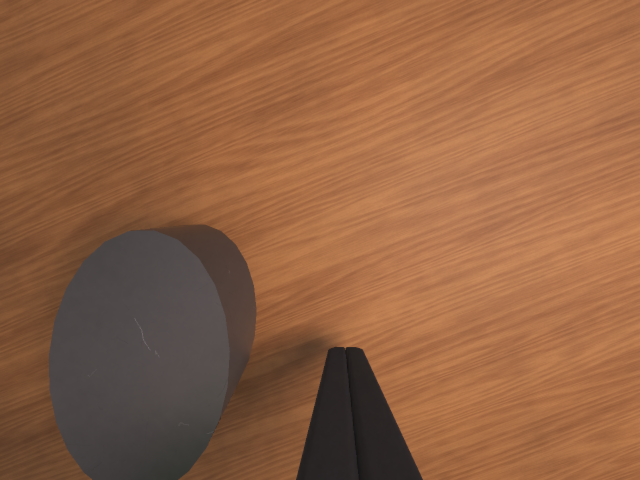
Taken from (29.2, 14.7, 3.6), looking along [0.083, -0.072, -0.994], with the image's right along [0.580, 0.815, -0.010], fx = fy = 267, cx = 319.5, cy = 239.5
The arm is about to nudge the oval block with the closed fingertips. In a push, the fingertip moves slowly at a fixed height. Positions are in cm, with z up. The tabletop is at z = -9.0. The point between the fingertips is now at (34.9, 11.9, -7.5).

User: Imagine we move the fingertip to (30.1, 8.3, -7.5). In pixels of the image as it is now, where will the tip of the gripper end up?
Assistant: (213, 313)

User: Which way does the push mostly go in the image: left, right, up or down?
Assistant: left

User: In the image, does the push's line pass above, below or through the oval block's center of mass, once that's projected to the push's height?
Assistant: Above it

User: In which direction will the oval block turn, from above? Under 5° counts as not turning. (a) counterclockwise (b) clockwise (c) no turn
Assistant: a

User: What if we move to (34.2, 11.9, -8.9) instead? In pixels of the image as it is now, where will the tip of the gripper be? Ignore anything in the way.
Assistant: (334, 327)
